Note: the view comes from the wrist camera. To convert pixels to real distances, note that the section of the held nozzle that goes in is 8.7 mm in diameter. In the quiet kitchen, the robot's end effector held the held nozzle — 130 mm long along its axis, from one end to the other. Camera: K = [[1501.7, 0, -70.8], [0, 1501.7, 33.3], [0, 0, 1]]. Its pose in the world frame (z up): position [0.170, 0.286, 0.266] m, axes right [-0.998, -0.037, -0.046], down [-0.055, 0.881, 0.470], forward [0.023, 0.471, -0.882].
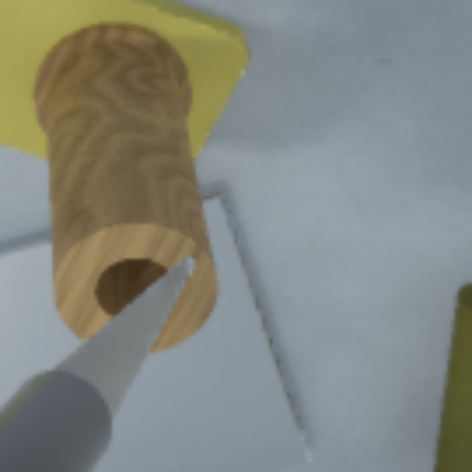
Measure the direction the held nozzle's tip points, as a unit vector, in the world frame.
[-0.36, 0.27, -0.89]

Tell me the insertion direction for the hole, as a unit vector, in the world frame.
[0.00, 0.00, -1.00]

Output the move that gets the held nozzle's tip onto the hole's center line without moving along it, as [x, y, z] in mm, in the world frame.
[5.0, 12.6, 0.0]

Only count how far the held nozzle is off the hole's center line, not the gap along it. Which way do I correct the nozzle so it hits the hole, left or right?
left

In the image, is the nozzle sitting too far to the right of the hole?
Yes

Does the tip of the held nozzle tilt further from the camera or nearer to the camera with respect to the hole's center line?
further

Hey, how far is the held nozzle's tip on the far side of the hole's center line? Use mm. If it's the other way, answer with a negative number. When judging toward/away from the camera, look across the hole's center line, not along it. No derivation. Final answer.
-11.2

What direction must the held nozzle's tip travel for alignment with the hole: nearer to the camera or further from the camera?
further

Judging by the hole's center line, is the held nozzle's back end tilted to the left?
yes

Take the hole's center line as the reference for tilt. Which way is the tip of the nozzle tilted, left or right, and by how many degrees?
Right, 17 degrees

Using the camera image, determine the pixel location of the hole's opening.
(135, 290)

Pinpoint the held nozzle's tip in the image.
(188, 262)

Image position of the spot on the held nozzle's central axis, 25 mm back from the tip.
(138, 325)

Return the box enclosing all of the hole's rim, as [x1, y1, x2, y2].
[95, 257, 176, 322]

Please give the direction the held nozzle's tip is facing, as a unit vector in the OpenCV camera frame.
[0.39, -0.16, 0.91]

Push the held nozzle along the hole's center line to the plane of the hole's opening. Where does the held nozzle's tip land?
(181, 219)
